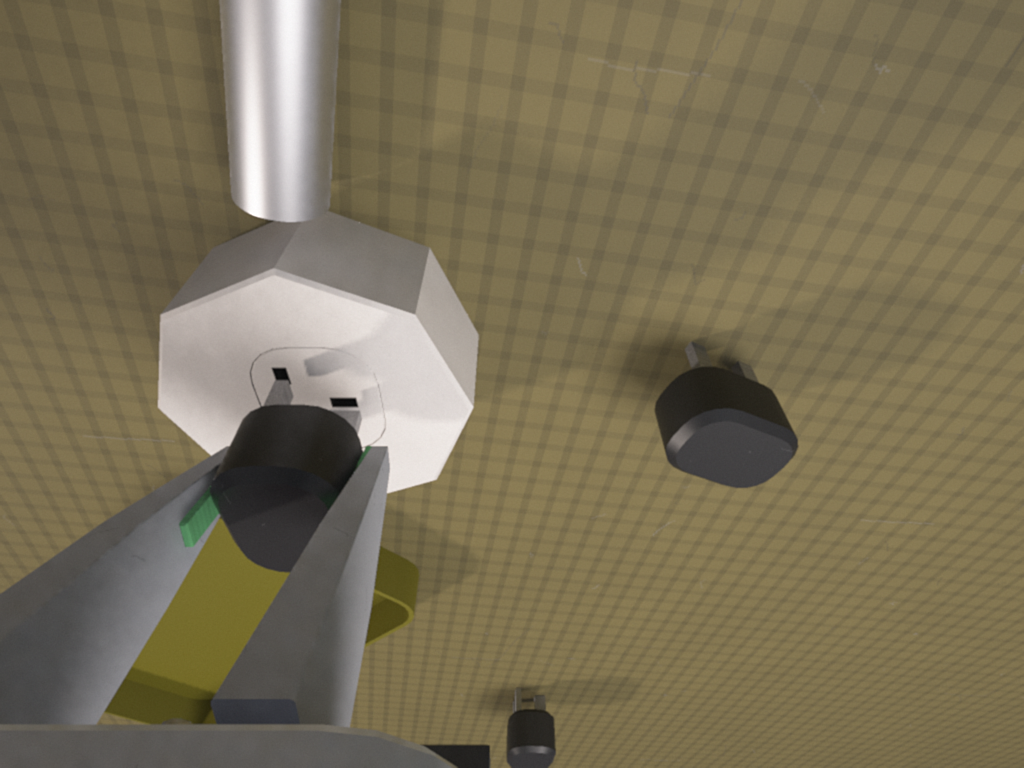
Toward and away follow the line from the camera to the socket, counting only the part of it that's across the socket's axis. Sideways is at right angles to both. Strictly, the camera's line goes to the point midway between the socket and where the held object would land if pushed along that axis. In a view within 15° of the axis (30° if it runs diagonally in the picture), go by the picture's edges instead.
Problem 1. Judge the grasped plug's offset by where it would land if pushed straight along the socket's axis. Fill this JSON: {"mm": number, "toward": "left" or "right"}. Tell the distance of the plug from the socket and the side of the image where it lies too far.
{"mm": 2.3, "toward": "right"}
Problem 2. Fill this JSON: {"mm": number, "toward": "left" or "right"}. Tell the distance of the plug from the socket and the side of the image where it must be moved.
{"mm": 2.3, "toward": "left"}
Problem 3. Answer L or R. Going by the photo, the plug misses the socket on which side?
R
